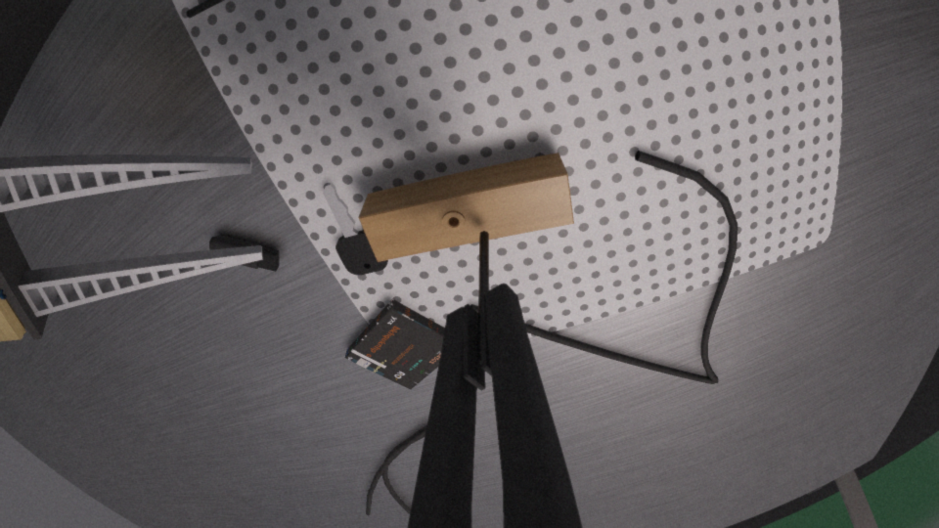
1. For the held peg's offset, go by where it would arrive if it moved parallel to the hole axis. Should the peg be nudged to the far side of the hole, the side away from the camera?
No

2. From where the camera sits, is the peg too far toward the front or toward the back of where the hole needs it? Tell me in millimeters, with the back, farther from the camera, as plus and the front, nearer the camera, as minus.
+3.6 mm

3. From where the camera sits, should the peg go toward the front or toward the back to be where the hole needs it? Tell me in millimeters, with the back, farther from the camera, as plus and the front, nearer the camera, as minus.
-3.6 mm

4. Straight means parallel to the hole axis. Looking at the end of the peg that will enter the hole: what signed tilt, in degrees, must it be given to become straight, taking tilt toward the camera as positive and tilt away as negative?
-6°

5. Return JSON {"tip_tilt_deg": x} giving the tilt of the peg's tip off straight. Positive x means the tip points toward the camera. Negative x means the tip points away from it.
{"tip_tilt_deg": 6}

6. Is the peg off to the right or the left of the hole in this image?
The right
